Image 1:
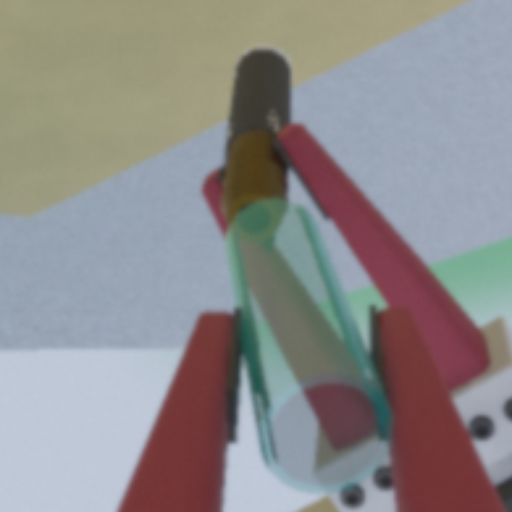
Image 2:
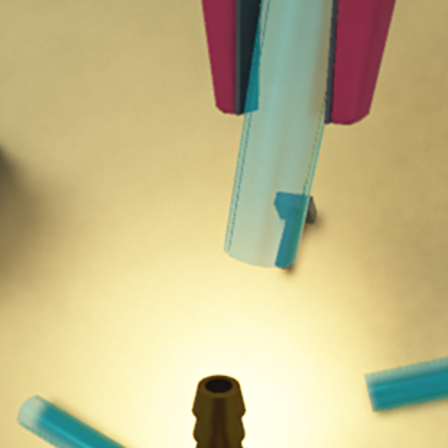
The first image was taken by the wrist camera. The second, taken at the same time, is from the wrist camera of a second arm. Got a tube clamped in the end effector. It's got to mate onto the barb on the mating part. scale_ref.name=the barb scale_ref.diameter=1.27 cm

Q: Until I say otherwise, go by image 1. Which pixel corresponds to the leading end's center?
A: (273, 243)
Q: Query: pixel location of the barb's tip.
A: (254, 218)
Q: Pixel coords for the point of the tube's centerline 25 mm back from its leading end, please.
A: (293, 315)
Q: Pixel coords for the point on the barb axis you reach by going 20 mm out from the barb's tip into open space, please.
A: (250, 272)
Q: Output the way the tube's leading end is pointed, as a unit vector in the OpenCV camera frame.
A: [-0.13, -0.29, 0.95]
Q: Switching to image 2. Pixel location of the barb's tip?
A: (218, 385)
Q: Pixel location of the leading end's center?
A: (259, 254)
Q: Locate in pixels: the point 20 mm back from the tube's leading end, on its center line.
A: (277, 157)
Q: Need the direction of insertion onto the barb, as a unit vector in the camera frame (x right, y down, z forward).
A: [0.01, 0.87, 0.48]
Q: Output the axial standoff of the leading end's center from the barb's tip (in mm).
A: 29
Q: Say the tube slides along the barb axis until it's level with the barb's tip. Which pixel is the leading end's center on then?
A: (256, 371)
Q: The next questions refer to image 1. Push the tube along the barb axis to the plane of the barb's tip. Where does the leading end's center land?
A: (275, 169)
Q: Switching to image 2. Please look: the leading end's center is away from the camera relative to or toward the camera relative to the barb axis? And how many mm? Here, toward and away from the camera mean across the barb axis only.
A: 6 mm away
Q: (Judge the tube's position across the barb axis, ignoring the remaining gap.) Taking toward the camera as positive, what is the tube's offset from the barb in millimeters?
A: -6 mm
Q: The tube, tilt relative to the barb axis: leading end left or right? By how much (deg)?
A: 8° left
